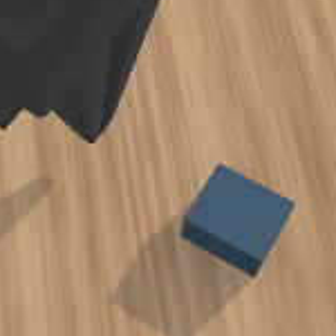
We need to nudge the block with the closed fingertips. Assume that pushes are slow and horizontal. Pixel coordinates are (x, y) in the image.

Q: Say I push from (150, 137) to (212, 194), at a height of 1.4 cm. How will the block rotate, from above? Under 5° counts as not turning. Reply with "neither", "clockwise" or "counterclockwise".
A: neither
